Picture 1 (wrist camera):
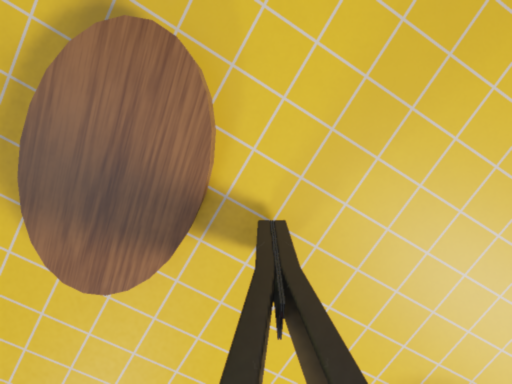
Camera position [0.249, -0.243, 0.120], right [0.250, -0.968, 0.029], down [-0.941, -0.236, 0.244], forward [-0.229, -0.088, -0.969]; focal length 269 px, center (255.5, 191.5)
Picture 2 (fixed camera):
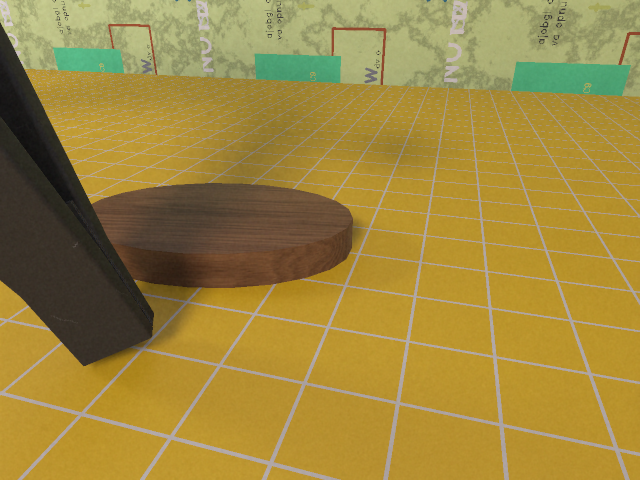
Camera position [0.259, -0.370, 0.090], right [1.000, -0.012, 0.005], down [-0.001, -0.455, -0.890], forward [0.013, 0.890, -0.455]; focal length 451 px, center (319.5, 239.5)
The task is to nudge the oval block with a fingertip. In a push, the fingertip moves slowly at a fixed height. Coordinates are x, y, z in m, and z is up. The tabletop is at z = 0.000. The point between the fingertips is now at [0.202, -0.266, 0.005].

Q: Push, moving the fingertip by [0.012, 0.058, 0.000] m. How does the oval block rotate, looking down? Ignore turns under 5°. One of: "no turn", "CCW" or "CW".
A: no turn

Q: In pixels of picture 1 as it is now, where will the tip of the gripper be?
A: [149, 181]

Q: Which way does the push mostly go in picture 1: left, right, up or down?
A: left

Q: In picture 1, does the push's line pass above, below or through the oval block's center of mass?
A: Through it
